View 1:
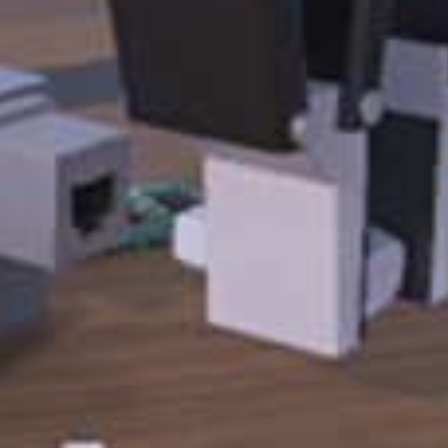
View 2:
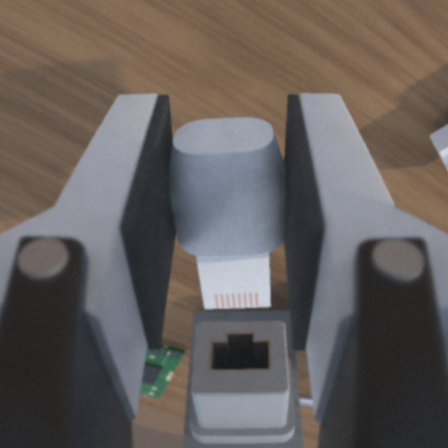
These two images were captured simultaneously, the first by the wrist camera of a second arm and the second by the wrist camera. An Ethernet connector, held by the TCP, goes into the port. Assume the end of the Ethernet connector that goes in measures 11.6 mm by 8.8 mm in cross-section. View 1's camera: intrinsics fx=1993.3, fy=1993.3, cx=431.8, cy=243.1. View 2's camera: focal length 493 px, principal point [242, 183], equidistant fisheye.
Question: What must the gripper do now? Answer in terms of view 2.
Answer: It's lined up and straight, so push it straight in.
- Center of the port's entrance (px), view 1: [92, 200]
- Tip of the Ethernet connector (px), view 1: [195, 226]
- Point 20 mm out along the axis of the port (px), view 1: [195, 227]
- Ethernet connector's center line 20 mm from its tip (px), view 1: [305, 258]
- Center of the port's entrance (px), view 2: [240, 355]
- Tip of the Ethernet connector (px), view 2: [237, 295]
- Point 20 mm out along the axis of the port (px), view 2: [237, 294]
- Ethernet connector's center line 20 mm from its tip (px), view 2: [229, 207]
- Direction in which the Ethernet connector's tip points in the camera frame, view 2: [0.06, 0.82, 0.56]
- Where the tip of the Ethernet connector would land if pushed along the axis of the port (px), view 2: [240, 356]
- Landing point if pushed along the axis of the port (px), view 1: [92, 199]
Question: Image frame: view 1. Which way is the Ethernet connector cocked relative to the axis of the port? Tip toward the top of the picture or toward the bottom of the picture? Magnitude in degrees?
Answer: 1° up
